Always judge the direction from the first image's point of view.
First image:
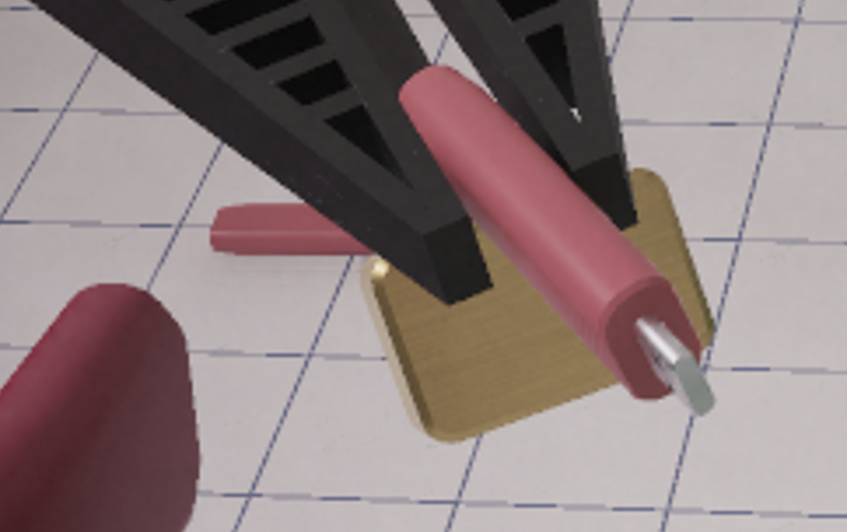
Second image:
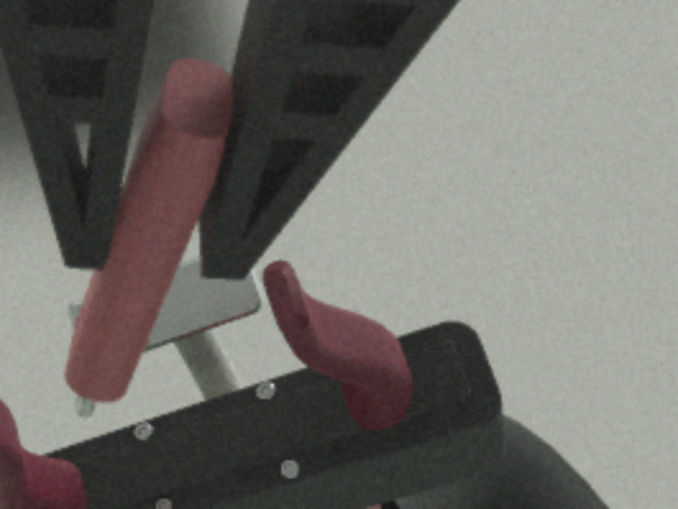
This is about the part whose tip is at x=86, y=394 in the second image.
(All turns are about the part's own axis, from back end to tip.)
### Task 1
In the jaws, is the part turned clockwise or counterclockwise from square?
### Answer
counterclockwise
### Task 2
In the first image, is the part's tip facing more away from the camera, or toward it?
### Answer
toward
